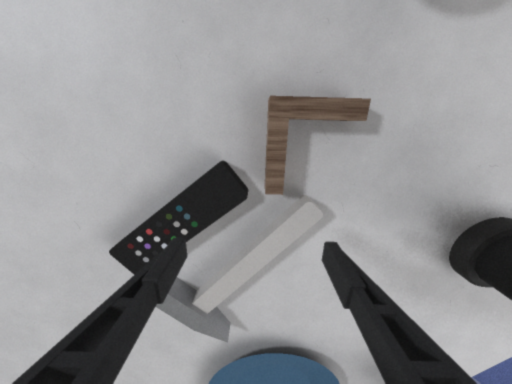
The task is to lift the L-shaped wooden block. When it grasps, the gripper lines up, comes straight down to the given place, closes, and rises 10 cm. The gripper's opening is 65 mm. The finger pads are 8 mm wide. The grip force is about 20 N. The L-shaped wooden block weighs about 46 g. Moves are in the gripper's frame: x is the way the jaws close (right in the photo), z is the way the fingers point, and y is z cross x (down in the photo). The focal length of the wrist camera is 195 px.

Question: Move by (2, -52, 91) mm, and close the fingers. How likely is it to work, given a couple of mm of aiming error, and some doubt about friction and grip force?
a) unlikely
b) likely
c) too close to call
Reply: a

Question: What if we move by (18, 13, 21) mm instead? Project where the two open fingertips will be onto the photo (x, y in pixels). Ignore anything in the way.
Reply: (231, 244) and (339, 247)

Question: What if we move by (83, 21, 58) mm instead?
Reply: (318, 229) and (400, 231)

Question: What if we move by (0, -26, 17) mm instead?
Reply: (193, 184) and (319, 188)

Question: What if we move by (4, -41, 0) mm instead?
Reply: (187, 163) and (345, 167)
